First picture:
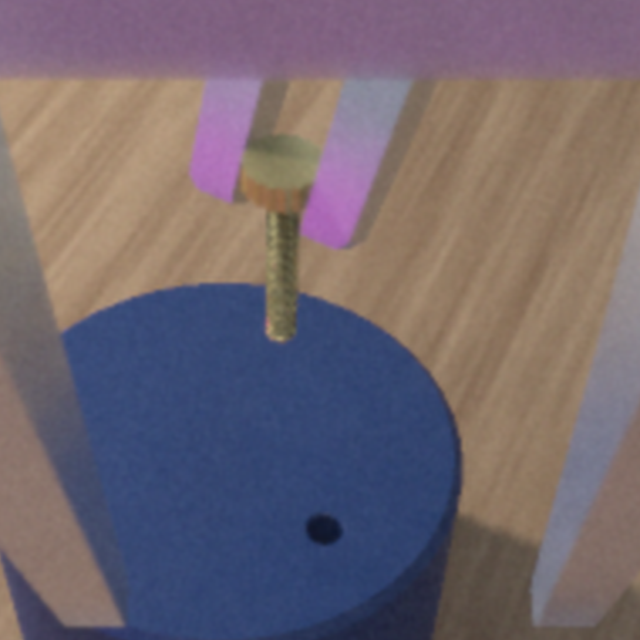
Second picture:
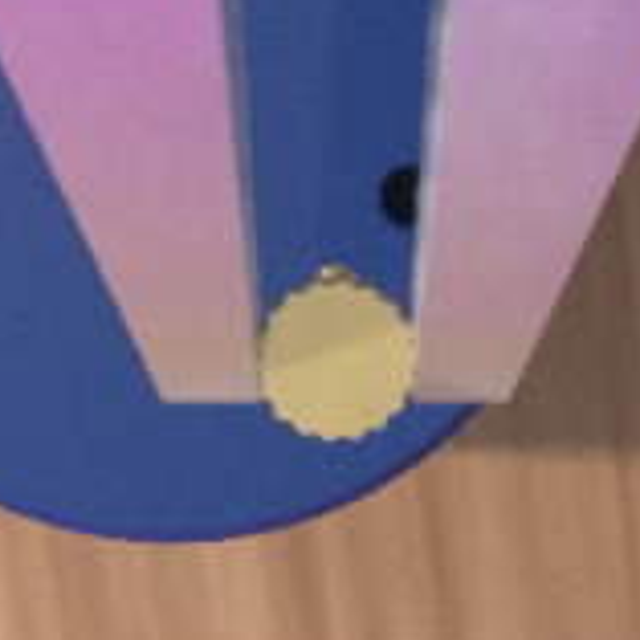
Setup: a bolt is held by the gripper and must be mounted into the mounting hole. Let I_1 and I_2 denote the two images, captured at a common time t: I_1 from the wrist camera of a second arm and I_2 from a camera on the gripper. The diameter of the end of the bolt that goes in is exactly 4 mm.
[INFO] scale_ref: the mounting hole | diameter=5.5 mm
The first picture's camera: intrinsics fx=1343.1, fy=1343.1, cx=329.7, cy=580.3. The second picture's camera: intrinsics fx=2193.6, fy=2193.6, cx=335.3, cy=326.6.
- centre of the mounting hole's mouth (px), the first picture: [324, 528]
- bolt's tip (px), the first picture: [281, 331]
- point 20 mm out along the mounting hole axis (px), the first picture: [330, 442]
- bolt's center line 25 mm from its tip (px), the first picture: [283, 169]
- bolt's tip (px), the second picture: [336, 292]
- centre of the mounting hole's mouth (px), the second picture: [412, 196]
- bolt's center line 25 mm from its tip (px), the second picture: [336, 357]
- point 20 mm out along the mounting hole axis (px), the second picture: [420, 225]
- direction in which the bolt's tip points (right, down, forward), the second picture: [0.00, -0.17, 0.99]
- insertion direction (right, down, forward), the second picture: [0.00, -0.17, 0.99]
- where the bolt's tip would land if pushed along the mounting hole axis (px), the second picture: [336, 223]
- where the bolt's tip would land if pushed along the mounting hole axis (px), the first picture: [278, 519]

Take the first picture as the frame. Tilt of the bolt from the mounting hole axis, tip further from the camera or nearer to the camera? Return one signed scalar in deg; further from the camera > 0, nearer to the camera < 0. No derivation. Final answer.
0

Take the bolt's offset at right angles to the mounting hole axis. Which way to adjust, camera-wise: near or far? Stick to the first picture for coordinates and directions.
Near.

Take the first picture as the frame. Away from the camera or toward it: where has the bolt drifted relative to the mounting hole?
Away from it

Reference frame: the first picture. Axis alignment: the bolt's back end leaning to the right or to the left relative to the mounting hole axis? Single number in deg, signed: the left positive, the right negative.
0
